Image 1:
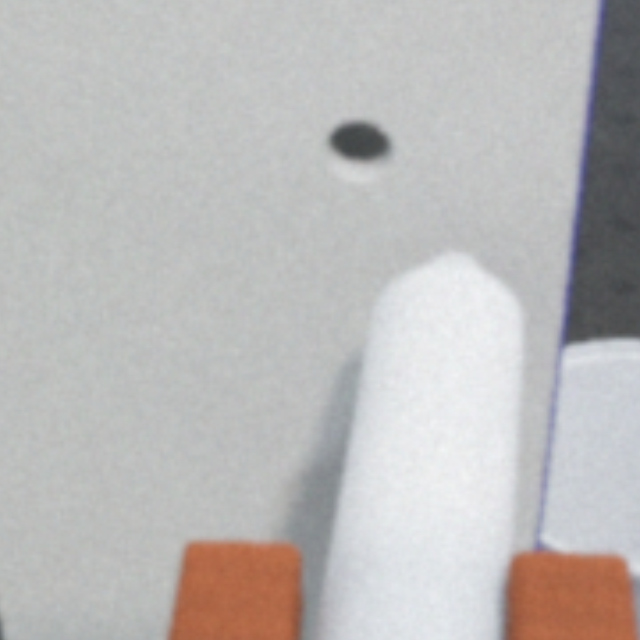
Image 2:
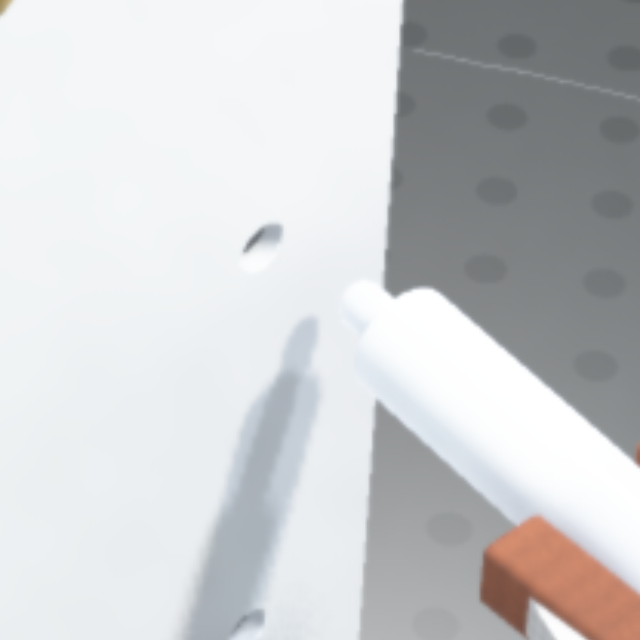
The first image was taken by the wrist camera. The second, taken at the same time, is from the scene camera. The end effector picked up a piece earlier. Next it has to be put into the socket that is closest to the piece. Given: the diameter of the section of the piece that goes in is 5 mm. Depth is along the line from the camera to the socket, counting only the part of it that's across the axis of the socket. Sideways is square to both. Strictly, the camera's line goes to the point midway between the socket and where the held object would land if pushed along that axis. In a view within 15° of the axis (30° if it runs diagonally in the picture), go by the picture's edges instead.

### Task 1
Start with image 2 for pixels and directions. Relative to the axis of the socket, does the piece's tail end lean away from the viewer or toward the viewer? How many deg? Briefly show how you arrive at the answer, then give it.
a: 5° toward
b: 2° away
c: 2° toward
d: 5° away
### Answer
Leading end at (354, 298)
30 mm back along its center line: (553, 475)
If it were straight, that would be at (569, 464)
The difference has a component of 5.8 px toward the viewer
At about 4.67 px/mm, that's 5.8 / 4.67 = 1.2 mm
Its tail end leans asin(1.2 / 30) = 2° that way, so its leading end points away from the viewer
So: c
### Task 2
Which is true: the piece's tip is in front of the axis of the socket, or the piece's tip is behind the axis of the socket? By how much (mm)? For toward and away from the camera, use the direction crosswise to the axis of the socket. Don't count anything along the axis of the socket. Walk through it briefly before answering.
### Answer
Image 2: leading end at (354, 298), socket at (262, 247)
Image 1: leading end at (453, 274), socket at (358, 151)
Let g be the gap along the axis, d the offset away from image 2's camera, and s the offset downward in image 2
s ≈ -1.5 mm
In image 2 it looks 10.4 mm out along the axis: 0.85 g + 0.53 d = 10.4
In image 1 it looks 8.5 mm across the axis (right is positive): 0.66 d - 0.75 s = 8.5
Solving: g = 5.3 mm, d = 11.2 mm
So: Behind, 11.2 mm
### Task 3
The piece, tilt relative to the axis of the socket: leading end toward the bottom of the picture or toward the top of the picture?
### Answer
Up
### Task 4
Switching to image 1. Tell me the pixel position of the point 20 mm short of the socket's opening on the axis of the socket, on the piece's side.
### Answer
(346, 300)
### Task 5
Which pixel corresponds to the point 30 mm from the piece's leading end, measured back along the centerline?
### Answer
(422, 538)
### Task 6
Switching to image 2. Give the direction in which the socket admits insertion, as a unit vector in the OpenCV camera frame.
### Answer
[-0.66, -0.49, 0.56]
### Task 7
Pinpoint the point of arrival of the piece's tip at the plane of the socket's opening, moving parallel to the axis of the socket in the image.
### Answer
(319, 271)
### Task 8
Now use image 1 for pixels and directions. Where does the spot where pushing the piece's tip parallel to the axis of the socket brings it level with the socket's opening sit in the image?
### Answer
(453, 237)
